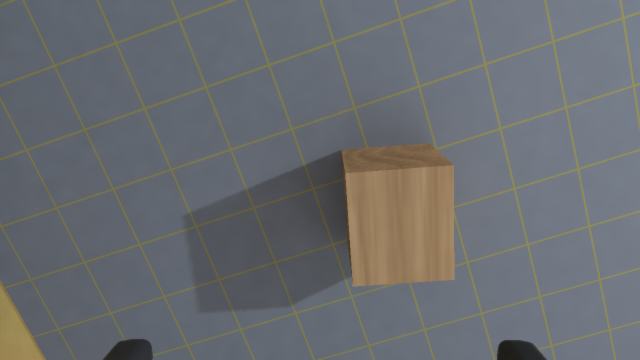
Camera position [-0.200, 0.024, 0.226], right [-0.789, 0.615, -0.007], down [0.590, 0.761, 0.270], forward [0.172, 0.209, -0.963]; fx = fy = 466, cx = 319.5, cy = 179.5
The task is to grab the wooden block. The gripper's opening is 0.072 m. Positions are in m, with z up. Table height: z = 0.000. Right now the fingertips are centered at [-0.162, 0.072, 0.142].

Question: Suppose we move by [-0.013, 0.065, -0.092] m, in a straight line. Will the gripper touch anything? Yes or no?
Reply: No

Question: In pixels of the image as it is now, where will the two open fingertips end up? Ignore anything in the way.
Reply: [357, 303] and [528, 303]

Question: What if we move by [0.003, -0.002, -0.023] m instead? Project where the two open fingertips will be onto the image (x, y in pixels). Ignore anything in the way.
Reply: [171, 295] and [451, 296]

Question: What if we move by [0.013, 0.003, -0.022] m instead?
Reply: [151, 332] and [428, 333]

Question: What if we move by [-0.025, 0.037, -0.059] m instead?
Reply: [343, 278] and [558, 278]
